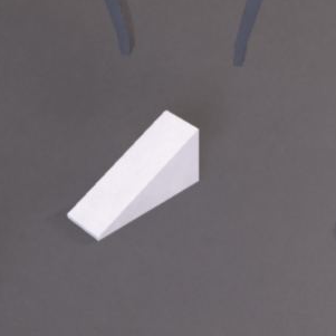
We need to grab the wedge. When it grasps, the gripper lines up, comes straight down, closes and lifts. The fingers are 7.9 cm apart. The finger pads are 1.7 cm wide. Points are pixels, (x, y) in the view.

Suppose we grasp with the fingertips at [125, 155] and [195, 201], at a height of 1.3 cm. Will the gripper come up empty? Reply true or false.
false
